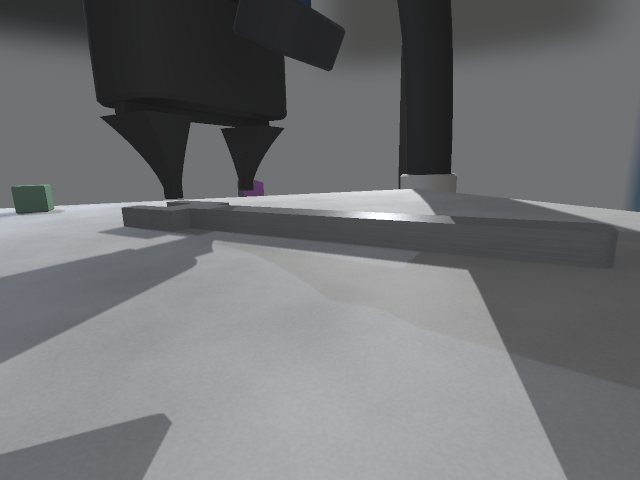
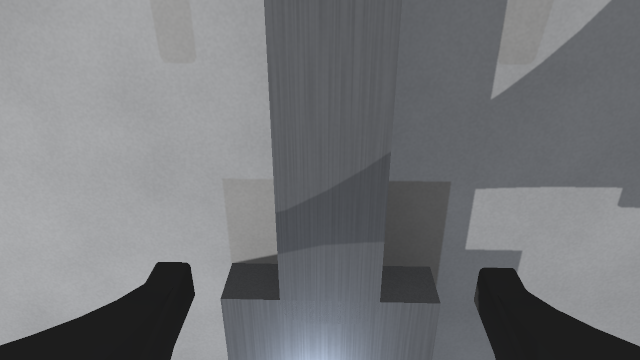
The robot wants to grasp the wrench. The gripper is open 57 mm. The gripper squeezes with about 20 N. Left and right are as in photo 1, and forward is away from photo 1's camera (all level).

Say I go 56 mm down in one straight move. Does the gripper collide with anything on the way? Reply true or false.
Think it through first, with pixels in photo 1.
Path of the gripper's tip: (214, 193) to (221, 273)
Height above the table: 23 mm to -33 mm
After 23 mm, a finger hits the table at (177, 235).
Answer: true
